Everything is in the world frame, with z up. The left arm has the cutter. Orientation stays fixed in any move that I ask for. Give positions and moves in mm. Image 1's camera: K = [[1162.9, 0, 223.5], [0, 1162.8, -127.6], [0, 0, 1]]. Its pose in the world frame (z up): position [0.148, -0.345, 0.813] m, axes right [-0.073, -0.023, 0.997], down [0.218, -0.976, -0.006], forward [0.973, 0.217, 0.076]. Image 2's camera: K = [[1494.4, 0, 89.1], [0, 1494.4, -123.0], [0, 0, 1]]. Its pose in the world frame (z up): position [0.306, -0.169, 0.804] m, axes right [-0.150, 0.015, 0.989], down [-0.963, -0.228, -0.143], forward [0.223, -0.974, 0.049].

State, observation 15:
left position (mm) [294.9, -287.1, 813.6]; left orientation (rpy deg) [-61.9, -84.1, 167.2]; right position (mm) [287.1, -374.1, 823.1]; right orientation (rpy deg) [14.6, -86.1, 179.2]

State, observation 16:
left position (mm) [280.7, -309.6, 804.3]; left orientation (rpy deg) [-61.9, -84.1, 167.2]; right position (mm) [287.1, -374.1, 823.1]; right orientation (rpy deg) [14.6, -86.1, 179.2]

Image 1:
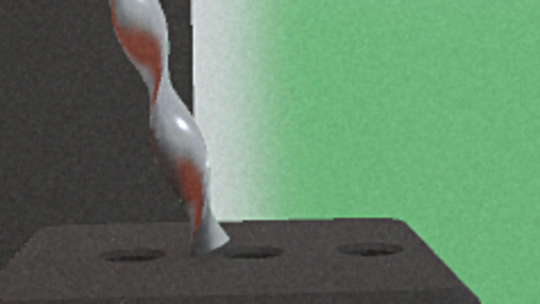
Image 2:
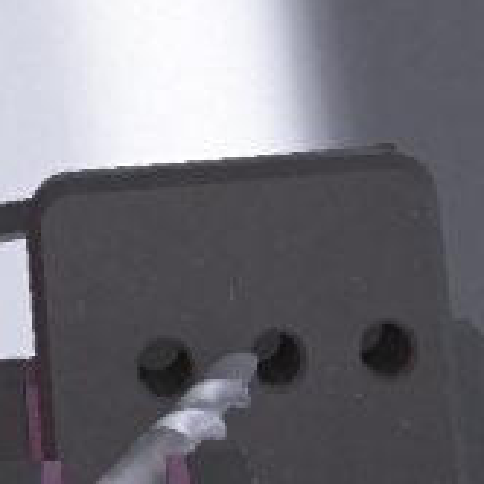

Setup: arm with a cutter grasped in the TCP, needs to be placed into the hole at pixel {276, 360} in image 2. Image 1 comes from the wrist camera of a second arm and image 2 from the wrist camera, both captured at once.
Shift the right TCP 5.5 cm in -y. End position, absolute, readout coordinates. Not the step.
[287.1, -429.1, 823.1]
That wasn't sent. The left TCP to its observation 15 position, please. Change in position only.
[14.2, 22.5, 9.3]
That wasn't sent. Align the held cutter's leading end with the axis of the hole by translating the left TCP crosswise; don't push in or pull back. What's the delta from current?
[0.8, 0.1, 4.7]
